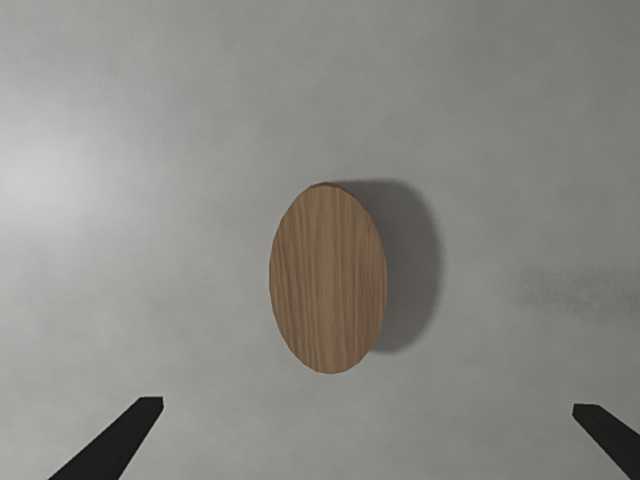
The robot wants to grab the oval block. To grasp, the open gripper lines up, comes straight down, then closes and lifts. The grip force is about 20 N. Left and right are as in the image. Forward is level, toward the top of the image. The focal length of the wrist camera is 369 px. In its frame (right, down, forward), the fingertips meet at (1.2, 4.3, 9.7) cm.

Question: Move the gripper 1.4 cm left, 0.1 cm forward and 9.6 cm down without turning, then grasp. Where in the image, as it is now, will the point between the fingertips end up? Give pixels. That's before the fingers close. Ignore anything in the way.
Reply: (320, 280)

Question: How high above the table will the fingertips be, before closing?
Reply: 2.3 cm

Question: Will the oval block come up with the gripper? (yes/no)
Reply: yes

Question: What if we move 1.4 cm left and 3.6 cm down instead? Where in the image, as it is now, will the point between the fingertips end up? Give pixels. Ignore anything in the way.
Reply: (317, 339)

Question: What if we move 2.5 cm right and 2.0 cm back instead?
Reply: (456, 471)

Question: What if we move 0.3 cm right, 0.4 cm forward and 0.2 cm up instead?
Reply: (379, 396)
